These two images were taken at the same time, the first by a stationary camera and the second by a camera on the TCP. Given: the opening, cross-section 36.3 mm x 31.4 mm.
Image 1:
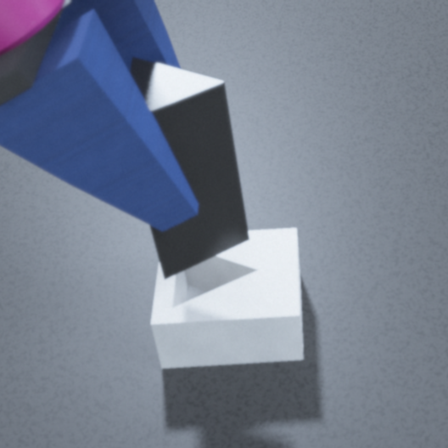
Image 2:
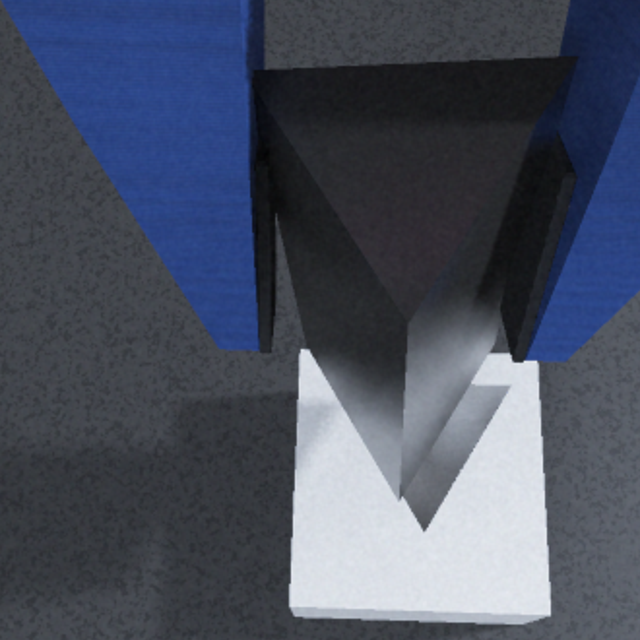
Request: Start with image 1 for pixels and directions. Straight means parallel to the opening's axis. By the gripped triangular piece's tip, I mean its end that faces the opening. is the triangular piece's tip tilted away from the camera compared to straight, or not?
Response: yes
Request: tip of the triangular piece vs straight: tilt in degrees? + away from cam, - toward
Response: +3.8°
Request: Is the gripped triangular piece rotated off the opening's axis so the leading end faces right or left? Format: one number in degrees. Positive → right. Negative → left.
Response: +1.8
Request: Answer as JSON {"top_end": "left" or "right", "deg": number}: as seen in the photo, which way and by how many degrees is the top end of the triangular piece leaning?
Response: {"top_end": "left", "deg": 1.8}
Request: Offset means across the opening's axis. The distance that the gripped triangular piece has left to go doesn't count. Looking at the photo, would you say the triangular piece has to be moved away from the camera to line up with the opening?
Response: Yes
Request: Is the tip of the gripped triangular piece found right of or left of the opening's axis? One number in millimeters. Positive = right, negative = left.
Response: -1.1
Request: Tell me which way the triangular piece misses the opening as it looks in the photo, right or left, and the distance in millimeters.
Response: Left, 1.1 millimeters
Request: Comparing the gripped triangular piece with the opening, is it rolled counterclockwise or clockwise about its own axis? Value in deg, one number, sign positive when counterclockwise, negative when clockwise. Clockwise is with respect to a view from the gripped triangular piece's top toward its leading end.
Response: 0.0
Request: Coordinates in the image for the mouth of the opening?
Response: [203, 273]
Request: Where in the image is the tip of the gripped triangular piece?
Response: [195, 243]
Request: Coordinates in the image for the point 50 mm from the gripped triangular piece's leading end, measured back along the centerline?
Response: [169, 130]
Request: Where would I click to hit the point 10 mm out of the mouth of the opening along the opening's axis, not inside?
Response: [199, 253]
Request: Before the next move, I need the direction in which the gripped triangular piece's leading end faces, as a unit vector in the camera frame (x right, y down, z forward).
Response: [0.03, 0.66, 0.75]
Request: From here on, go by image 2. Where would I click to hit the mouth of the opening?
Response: [423, 431]
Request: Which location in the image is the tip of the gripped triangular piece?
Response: [399, 395]
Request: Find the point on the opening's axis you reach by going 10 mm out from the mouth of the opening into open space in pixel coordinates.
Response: [429, 415]
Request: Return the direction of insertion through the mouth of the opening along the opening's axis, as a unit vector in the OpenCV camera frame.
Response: [0.02, 0.29, 0.96]
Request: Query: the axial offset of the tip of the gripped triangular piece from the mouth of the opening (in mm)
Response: 20.2 mm
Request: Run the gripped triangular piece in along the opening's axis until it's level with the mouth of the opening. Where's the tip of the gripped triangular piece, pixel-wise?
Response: [390, 430]
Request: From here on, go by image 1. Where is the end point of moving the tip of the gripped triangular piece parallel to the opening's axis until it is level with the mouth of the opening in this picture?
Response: [202, 285]
